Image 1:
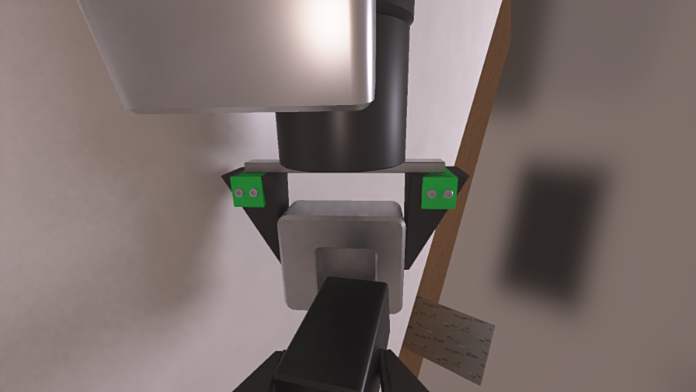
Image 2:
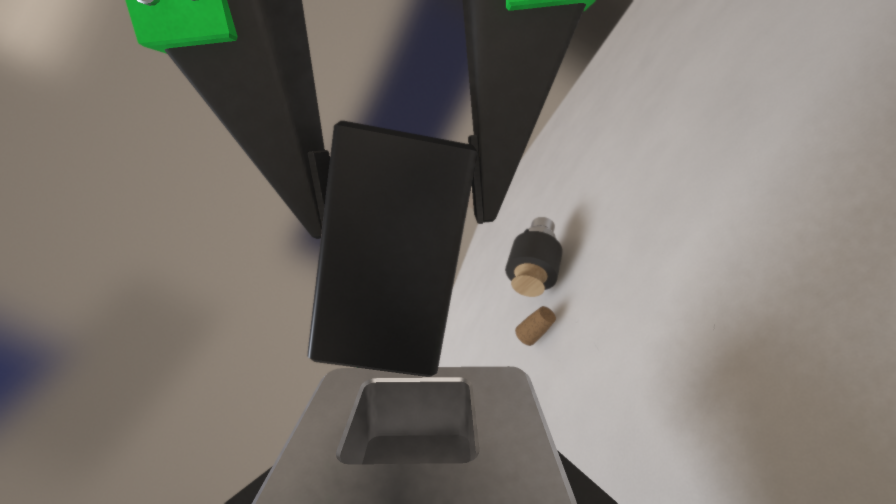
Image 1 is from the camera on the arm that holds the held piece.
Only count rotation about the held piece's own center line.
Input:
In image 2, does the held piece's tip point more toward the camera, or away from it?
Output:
away

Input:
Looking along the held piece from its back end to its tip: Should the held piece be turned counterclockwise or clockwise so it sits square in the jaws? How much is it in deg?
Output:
clockwise, 4°

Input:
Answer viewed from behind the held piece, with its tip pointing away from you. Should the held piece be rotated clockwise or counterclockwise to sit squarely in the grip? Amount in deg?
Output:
clockwise, 4°

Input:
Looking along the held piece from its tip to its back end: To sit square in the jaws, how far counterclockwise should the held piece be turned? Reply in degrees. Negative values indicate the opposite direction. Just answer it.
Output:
4

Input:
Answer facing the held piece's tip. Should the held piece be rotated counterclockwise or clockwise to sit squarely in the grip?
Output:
counterclockwise
